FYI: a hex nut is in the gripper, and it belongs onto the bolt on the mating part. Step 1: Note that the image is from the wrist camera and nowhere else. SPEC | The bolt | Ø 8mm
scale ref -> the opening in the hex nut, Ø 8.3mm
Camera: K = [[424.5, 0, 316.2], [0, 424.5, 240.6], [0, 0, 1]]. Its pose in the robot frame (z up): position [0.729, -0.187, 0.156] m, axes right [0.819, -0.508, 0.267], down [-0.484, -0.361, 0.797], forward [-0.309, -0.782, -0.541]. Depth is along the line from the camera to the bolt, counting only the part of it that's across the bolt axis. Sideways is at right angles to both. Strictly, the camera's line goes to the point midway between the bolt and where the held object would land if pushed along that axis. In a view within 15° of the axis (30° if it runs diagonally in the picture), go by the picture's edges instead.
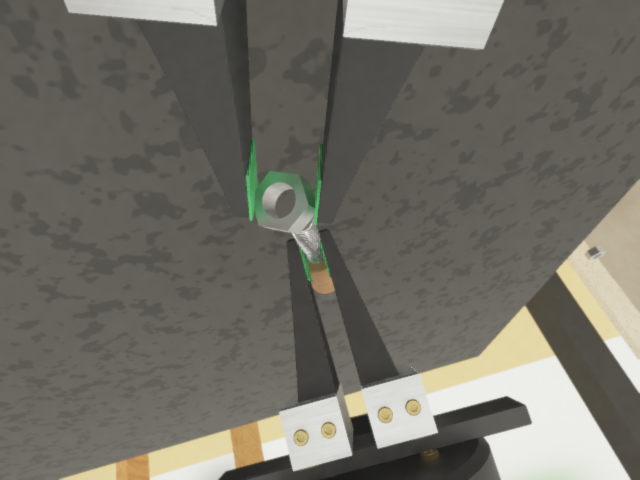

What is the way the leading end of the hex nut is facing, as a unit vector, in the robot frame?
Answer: [-0.06, -0.94, -0.33]

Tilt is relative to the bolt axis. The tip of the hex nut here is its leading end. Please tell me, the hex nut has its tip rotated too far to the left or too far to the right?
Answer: Too far to the right.

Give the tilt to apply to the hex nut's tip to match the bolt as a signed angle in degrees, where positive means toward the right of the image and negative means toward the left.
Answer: -16.8°

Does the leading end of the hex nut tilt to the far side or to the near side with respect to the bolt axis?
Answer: Far side

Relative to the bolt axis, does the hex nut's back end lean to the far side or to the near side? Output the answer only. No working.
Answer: Near side

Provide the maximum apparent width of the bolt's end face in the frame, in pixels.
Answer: 26

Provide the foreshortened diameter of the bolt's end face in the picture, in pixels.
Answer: 23

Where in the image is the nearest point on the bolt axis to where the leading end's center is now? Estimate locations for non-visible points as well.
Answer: [284, 185]

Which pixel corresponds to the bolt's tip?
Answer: [300, 220]

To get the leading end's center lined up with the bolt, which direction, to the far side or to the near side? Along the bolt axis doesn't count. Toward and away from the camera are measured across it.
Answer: Far side

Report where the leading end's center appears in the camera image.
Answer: [290, 205]

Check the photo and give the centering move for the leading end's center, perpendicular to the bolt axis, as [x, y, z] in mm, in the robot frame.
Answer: [0.5, 0.9, -5.8]

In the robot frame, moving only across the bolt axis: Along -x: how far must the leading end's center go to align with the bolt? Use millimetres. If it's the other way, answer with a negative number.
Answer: -0.5

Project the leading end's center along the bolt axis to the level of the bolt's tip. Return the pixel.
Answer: [305, 238]

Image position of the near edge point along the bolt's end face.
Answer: [304, 231]

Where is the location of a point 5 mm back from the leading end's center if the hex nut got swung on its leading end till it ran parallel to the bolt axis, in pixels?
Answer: [286, 196]

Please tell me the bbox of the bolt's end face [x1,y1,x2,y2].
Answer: [287, 208, 312, 232]
